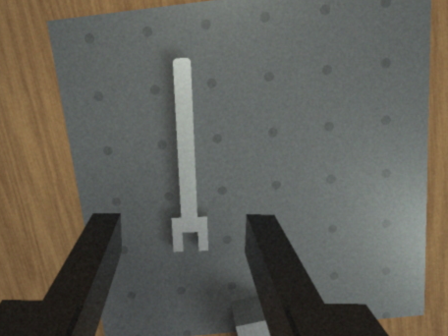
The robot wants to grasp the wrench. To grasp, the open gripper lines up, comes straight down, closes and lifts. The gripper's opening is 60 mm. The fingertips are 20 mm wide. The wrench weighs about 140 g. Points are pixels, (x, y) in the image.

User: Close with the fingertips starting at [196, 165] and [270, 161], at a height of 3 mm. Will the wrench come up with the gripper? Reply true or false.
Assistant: false
